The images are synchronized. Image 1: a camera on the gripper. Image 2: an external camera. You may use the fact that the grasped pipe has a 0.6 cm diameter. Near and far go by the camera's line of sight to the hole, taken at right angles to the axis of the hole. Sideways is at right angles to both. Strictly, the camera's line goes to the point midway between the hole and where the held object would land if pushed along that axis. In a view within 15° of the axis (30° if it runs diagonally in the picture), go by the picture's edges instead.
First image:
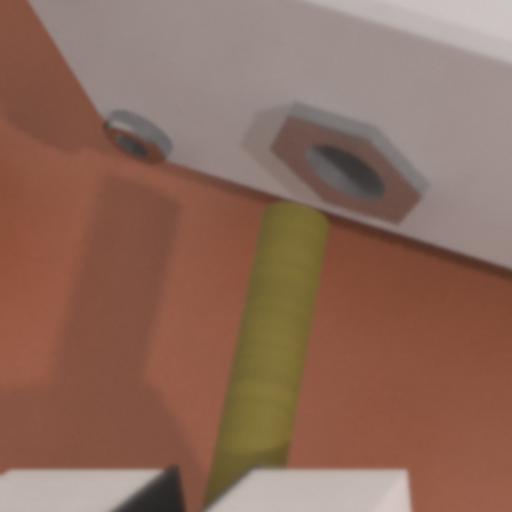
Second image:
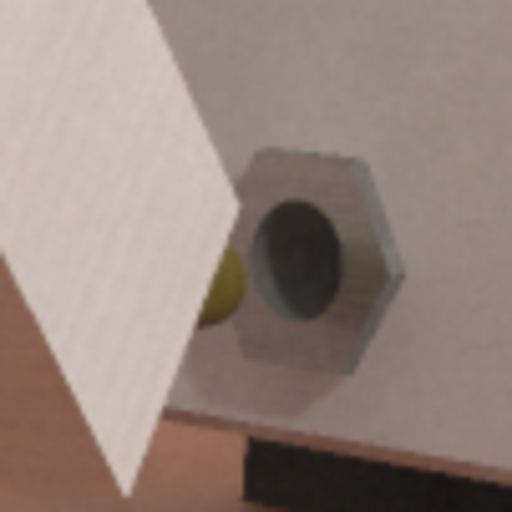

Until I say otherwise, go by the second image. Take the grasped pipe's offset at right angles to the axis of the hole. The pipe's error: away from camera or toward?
Away from the camera.

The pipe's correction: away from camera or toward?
Toward the camera.

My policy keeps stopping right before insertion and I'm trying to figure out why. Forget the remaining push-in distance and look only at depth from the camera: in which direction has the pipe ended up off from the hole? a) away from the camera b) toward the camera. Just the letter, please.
a

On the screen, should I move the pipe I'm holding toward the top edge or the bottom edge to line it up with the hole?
top

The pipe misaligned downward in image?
Yes

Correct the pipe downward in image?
No

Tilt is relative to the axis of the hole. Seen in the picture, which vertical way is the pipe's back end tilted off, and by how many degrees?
Down, 3°

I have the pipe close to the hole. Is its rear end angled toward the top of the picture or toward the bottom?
Bottom

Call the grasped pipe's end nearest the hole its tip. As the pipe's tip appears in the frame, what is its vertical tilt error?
Tip tilted up

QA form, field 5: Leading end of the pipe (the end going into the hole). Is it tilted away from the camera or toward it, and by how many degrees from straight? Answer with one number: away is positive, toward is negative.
17°

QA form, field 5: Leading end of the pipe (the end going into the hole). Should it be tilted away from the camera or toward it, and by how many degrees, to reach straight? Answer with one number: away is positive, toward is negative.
-17°

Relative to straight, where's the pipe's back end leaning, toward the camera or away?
It's leaning toward the camera.
